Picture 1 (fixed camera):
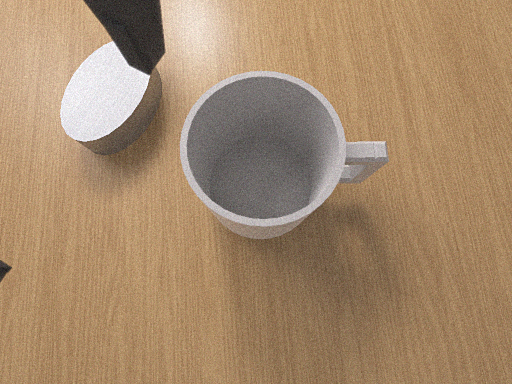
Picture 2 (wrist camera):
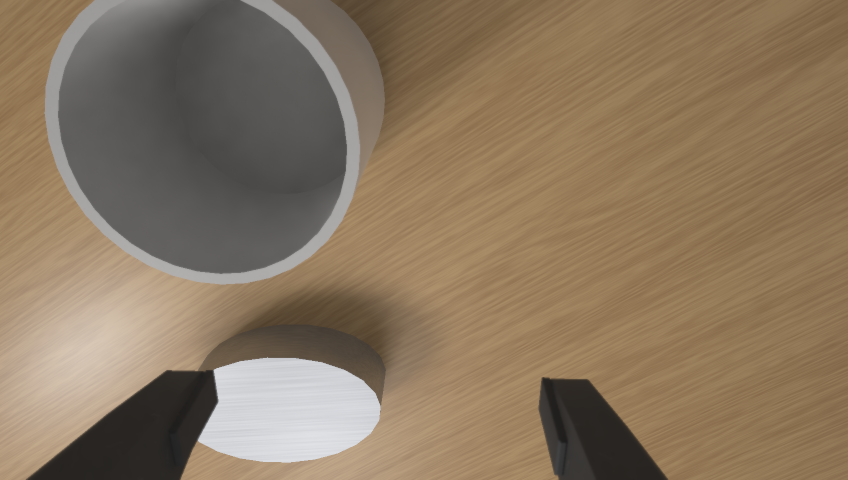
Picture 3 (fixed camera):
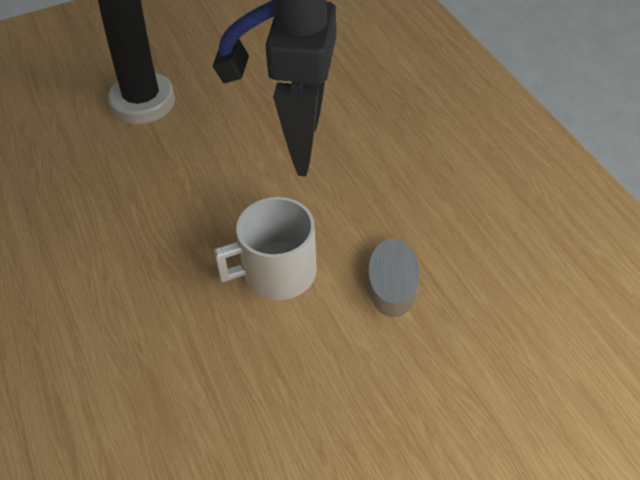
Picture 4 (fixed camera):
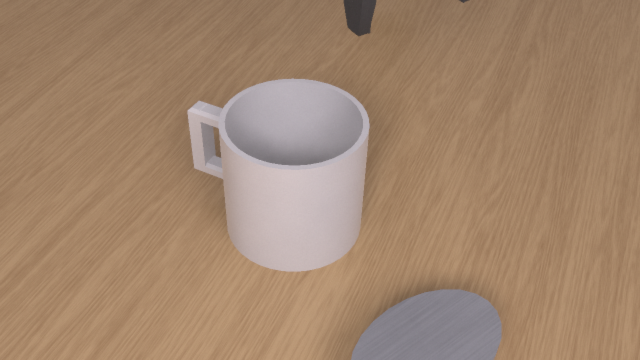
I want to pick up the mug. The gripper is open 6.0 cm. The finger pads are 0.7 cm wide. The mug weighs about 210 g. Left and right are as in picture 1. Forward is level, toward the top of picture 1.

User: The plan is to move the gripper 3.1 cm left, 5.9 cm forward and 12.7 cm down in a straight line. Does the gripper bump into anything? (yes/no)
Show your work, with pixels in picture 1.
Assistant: Path of the gripper's tip: (76, 158) to (148, 142)
Height above the table: 14.5 cm to 1.7 cm
Nothing is in the way.
Answer: no
